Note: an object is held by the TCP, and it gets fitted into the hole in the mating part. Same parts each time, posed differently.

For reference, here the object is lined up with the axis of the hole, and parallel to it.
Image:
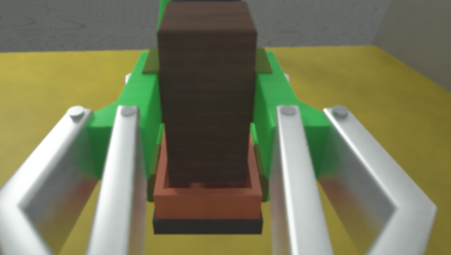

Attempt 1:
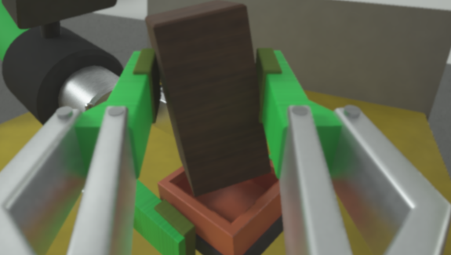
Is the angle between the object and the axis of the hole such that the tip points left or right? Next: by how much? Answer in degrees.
right, 7 degrees
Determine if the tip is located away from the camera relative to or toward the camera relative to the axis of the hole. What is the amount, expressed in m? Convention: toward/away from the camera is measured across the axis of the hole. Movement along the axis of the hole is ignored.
away, 0.0019 m
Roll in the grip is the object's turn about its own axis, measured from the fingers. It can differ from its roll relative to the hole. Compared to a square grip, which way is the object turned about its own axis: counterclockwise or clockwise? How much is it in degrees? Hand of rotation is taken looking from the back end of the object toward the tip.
counterclockwise, 15 degrees
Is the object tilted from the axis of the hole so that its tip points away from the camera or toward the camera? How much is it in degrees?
toward, 6 degrees
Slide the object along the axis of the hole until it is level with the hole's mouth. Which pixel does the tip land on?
(222, 175)

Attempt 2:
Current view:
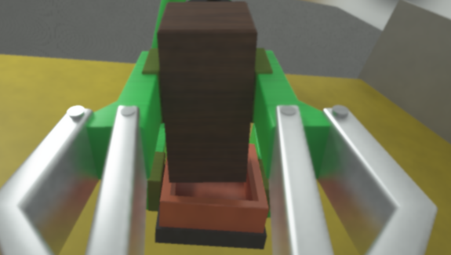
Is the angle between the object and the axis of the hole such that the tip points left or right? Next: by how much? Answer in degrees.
right, 5 degrees
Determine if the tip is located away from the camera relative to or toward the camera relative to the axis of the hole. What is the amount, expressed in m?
away, 0.0020 m
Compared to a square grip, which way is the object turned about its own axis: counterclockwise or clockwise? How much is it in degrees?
0 degrees
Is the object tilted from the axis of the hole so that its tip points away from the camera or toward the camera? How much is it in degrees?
away, 4 degrees
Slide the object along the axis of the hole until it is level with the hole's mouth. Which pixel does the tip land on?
(206, 165)

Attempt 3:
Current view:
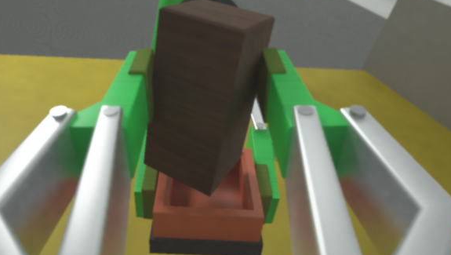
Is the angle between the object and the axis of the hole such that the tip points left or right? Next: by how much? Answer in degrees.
left, 5 degrees
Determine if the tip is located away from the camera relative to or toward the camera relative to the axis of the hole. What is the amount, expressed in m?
away, 0.0021 m
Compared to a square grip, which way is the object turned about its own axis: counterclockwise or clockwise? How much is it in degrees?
clockwise, 28 degrees
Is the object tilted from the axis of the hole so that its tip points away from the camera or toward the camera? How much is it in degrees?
toward, 3 degrees
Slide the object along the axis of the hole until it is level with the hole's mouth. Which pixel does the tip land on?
(193, 171)

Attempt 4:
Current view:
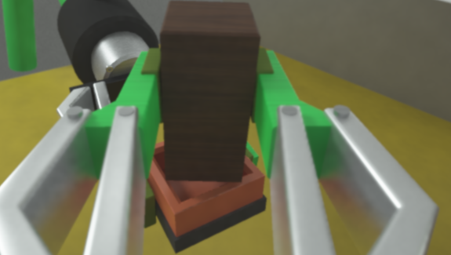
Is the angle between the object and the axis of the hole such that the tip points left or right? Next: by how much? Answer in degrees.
left, 2 degrees
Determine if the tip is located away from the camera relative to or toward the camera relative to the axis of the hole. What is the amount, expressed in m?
toward, 0.0002 m
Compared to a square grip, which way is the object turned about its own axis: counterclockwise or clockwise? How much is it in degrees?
0 degrees
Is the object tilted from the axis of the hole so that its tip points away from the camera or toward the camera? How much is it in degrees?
away, 2 degrees
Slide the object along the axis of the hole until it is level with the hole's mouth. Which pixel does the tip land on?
(203, 161)
